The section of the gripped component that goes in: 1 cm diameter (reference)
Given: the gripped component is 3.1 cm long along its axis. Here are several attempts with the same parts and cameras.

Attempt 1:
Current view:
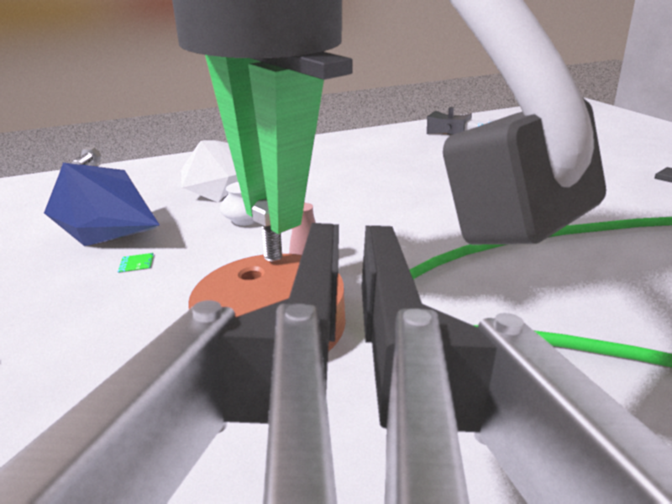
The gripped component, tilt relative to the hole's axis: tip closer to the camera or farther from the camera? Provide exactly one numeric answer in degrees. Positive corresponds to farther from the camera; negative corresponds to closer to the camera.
4
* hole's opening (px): (251, 273)

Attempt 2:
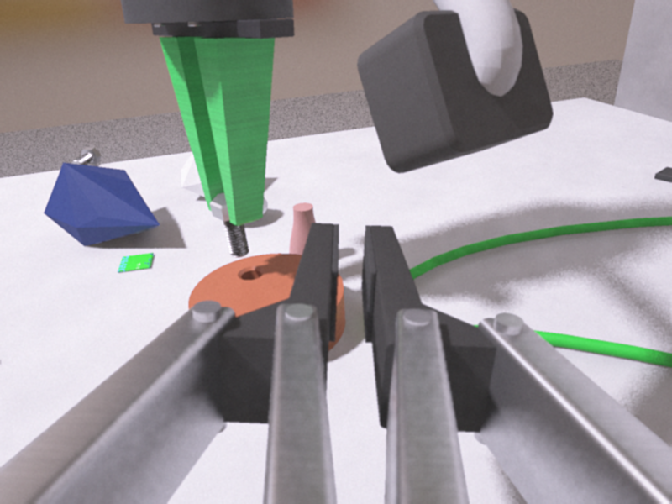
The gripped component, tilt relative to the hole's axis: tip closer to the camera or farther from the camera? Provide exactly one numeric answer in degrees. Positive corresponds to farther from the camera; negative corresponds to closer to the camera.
4
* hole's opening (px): (251, 273)

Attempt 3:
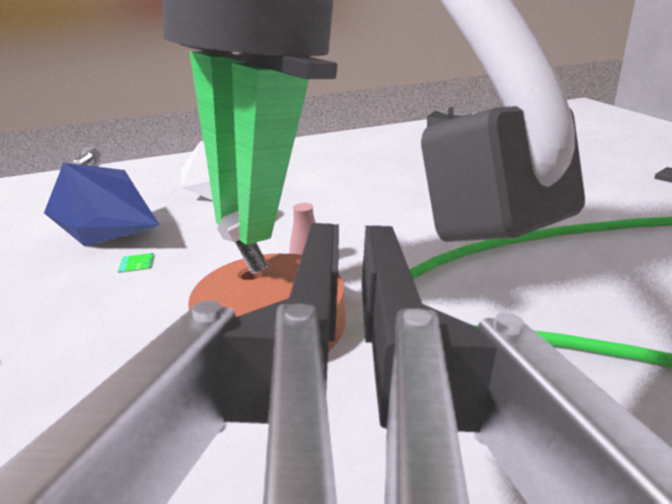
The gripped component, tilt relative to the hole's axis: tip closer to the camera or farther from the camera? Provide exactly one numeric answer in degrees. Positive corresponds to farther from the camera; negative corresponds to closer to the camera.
3
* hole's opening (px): (251, 273)

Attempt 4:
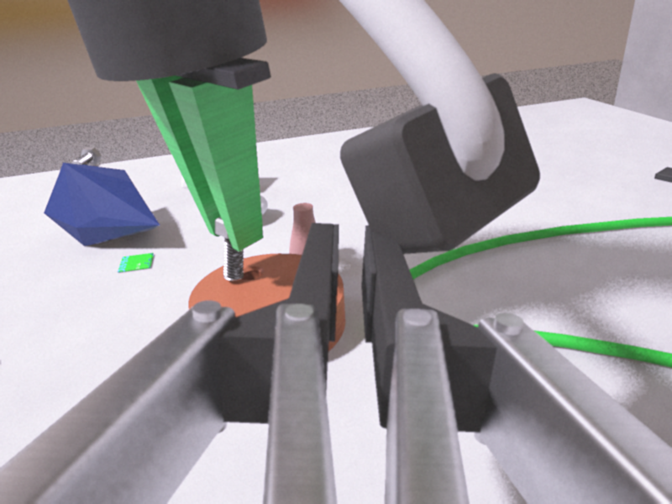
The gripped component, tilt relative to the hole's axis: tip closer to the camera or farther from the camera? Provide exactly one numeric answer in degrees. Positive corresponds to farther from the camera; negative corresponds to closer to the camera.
-6
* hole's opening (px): (251, 273)

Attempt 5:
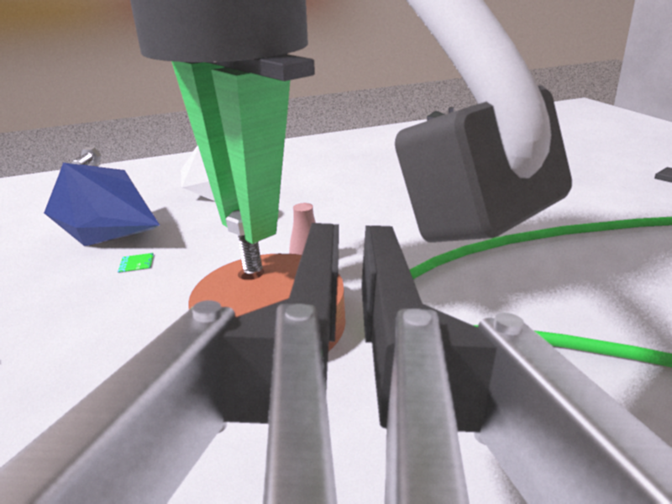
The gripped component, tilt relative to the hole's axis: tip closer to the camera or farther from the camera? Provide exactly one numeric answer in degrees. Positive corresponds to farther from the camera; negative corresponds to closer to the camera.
-2
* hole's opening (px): (251, 273)

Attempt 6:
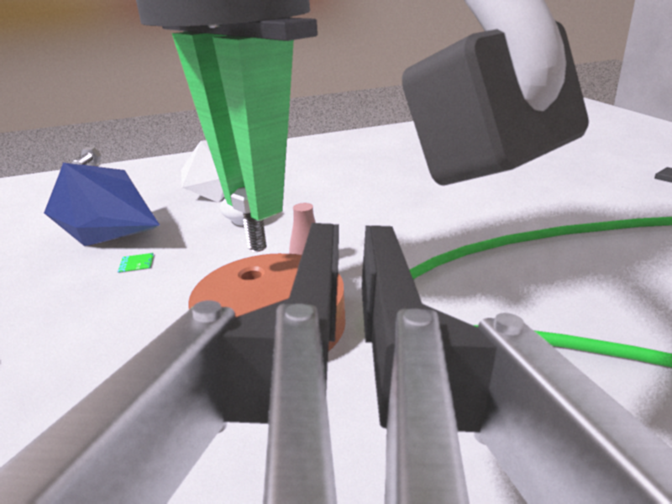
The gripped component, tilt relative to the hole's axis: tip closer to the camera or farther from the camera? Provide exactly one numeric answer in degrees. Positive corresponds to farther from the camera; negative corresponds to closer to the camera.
0
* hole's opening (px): (251, 273)

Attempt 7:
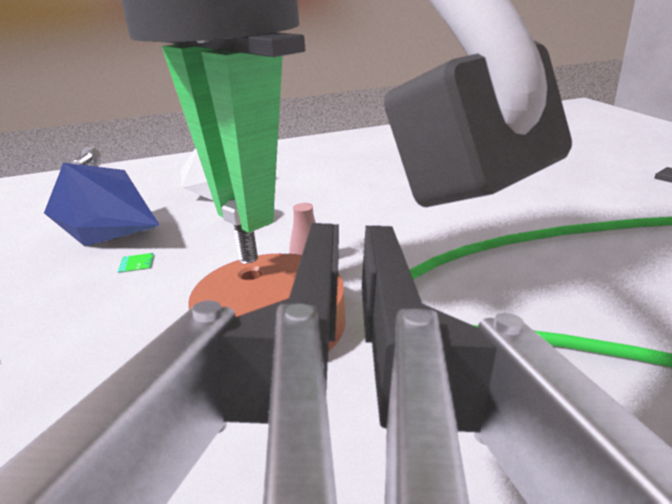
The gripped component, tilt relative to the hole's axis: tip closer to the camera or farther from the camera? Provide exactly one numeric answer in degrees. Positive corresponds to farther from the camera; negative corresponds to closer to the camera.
0
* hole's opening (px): (251, 273)
